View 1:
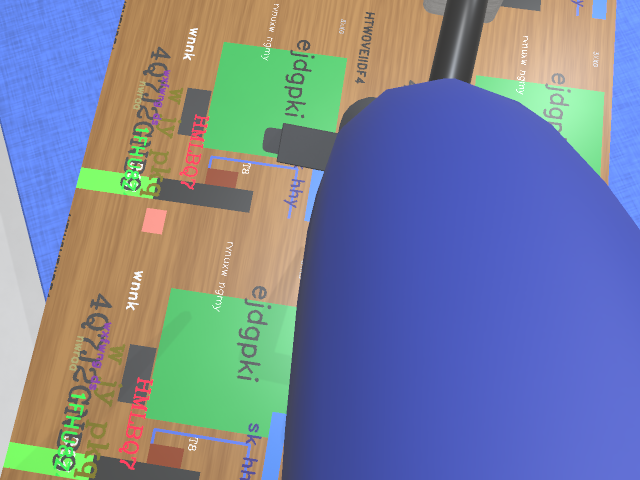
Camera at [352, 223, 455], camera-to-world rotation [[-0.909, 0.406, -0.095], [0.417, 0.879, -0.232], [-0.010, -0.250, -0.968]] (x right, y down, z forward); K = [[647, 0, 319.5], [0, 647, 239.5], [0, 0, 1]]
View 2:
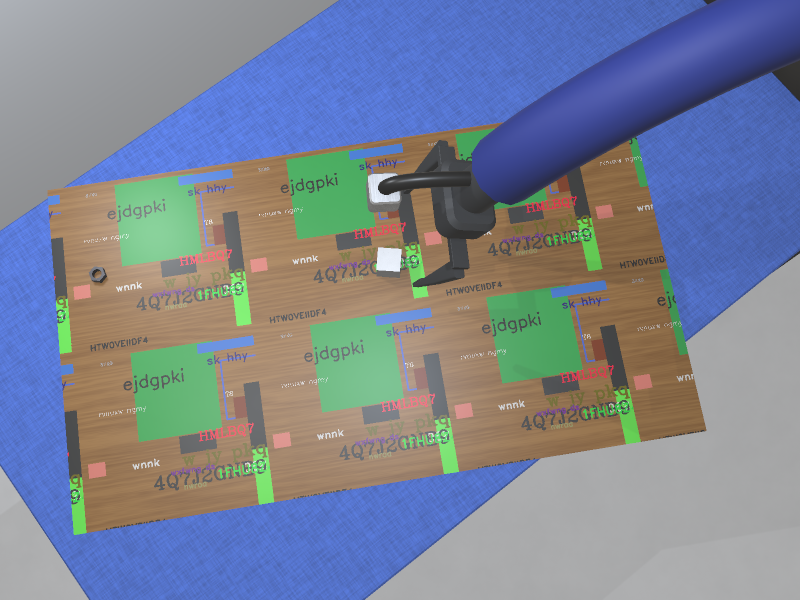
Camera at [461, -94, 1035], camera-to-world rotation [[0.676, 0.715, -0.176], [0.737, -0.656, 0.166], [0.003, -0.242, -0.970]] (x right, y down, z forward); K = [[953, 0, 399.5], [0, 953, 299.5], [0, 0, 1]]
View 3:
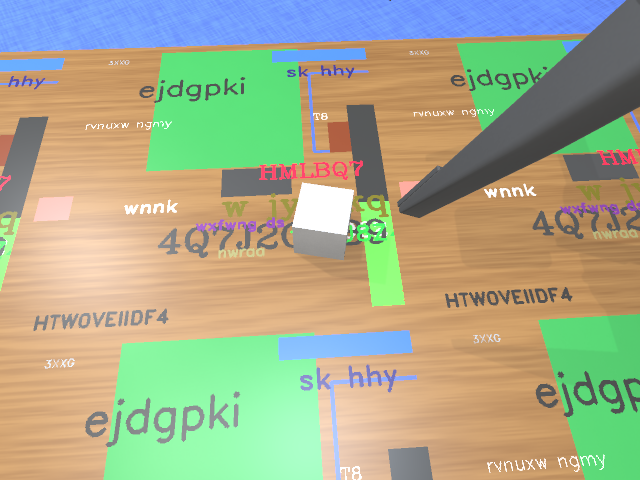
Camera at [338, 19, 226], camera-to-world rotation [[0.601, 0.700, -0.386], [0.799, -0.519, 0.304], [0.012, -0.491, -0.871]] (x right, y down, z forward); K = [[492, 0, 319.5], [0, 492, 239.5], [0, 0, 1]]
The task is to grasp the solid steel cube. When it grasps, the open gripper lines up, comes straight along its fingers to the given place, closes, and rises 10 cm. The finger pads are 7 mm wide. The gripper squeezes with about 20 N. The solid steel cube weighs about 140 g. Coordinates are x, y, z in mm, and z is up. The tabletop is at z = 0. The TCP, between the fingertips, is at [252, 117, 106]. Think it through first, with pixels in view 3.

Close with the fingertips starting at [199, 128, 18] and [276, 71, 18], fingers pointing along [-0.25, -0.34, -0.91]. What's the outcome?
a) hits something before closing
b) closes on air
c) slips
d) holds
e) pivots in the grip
Open fingertips: [321, 143] and [323, 309]
Their height above the table: 18 mm
Way in: clear.
The fingers overlap it by 10 mm from their tips.
Width at the pads: 27 mm
Once gripped, the pads press on it about 10° from head-on.
Weight: about 140 g
Center of mass: [323, 222]
The pads can hold that.
Answer: d
